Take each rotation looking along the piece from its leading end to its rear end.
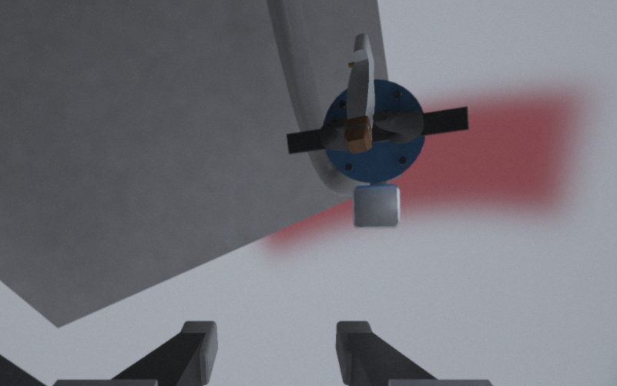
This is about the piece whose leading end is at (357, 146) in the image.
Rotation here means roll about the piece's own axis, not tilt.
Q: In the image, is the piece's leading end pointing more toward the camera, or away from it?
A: toward
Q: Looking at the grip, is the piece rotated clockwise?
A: no
